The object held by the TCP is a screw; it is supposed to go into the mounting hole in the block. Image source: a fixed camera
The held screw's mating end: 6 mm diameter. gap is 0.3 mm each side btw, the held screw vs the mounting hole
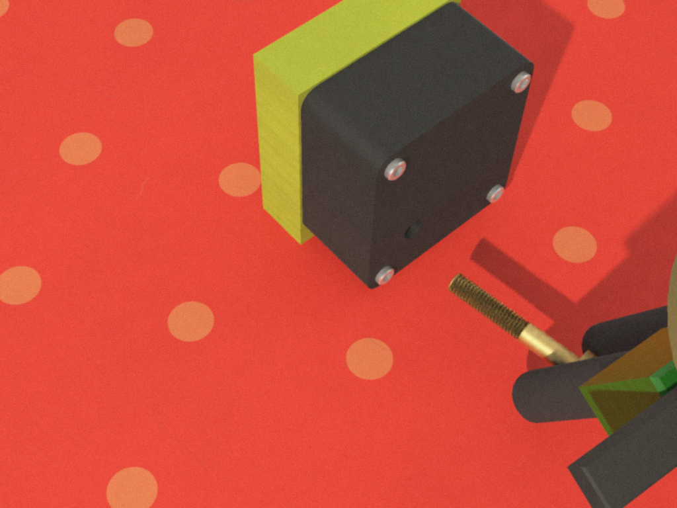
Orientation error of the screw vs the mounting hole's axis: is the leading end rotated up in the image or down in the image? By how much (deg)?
Down, 7°
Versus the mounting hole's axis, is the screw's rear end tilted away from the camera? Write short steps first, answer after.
Leading end at (453, 281)
30 mm back along its center line: (548, 348)
If it were straight, that would be at (536, 358)
The difference has a component of 3.1 px away from the camera
At about 0.9 px/mm, that's 3.1 / 0.9 = 3.4 mm
Its rear end leans asin(3.4 / 30) = 7° that way, so its leading end points towards the camera
So: Yes
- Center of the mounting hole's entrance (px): (413, 229)
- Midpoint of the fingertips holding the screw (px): (570, 372)
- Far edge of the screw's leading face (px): (455, 282)
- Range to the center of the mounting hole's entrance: 29.9 cm
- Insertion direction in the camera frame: [-0.66, -0.64, 0.41]
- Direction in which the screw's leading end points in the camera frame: [-0.77, -0.56, 0.30]
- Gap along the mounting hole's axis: 18.4 mm
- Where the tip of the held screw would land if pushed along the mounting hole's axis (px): (406, 237)
